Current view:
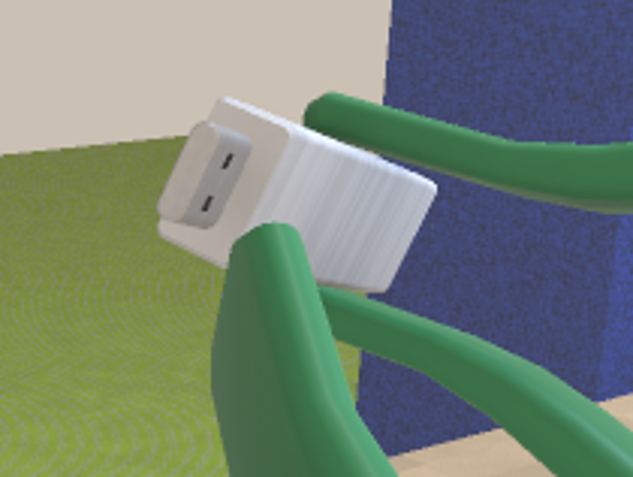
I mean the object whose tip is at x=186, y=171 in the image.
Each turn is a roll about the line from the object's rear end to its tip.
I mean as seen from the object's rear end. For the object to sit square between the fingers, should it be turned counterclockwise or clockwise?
Clockwise
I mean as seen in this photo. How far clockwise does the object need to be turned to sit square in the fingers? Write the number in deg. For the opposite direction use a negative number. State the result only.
-6
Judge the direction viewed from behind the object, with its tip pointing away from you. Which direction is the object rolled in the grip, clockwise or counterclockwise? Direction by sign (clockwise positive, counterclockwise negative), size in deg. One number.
-6
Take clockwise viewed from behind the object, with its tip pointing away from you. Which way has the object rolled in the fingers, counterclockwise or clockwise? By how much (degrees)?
Counterclockwise, 6°
